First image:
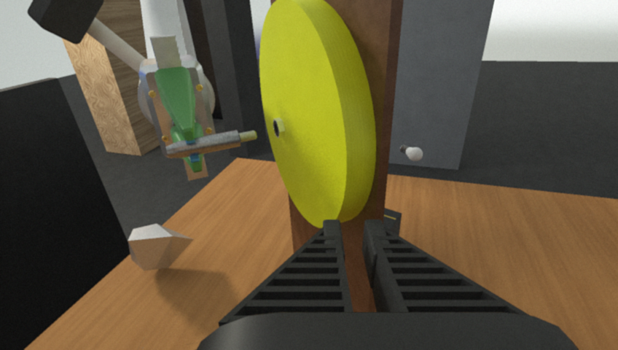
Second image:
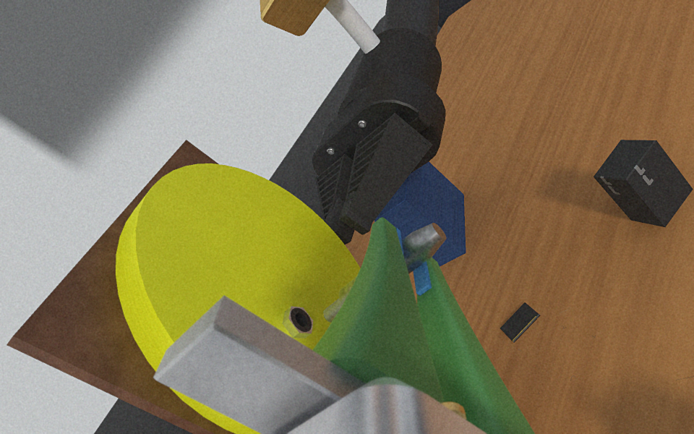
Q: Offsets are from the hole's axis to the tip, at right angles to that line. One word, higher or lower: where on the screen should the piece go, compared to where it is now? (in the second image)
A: higher
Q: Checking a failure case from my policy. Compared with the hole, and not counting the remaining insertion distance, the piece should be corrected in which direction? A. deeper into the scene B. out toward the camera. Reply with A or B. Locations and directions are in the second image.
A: A
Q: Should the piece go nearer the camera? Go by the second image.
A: No
